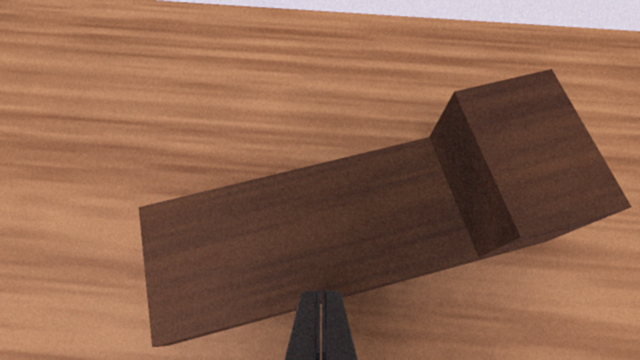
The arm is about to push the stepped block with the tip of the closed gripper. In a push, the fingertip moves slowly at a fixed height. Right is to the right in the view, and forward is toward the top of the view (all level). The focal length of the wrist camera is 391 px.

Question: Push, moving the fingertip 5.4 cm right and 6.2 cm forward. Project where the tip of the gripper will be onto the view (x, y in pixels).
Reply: (482, 106)

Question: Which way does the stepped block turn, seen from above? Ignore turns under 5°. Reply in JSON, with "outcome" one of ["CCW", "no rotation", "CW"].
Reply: {"outcome": "no rotation"}
